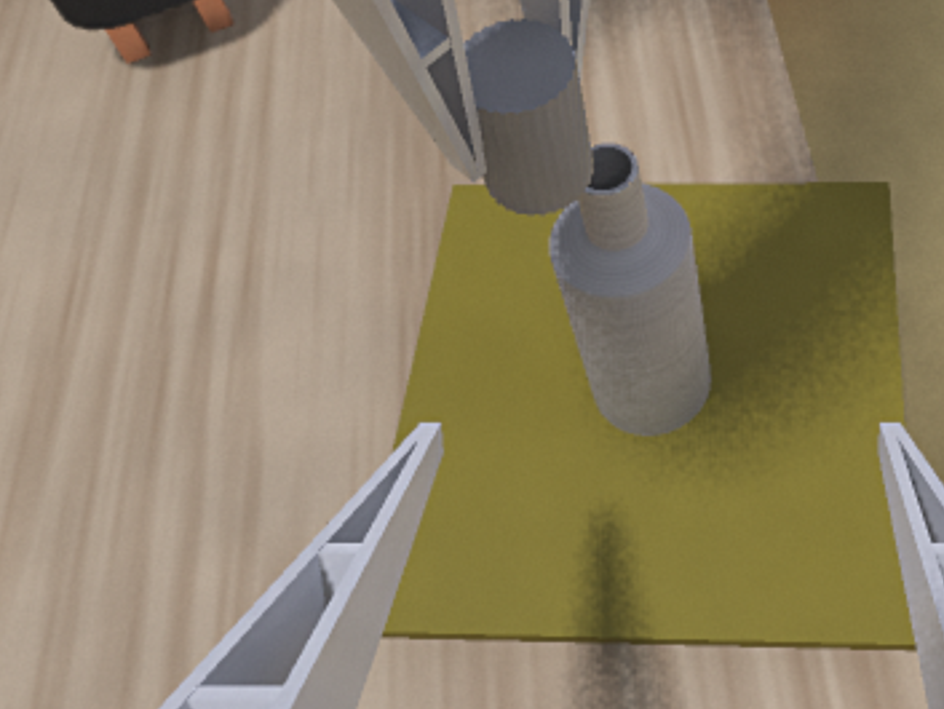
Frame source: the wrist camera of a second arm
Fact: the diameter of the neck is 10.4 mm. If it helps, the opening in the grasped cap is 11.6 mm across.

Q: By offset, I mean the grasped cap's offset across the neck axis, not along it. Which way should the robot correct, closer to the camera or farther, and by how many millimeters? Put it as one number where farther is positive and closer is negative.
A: +3 mm
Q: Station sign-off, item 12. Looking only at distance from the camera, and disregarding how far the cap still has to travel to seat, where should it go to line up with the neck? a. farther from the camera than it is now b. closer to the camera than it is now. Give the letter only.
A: a
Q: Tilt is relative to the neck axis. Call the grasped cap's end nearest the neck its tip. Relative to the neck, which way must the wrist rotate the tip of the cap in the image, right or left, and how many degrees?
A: Right, 2 degrees
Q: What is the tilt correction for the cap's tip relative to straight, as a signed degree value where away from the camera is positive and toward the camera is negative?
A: -4°
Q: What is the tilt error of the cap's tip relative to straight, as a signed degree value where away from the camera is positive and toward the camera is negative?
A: +4°
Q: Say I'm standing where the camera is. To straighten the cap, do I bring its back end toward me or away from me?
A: Away
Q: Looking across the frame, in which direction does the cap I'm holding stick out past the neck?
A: To the left.
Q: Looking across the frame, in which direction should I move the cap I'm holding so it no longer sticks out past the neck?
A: To the right.
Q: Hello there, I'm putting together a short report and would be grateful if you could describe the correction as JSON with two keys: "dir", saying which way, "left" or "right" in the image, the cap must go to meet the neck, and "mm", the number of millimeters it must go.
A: {"dir": "right", "mm": 10}
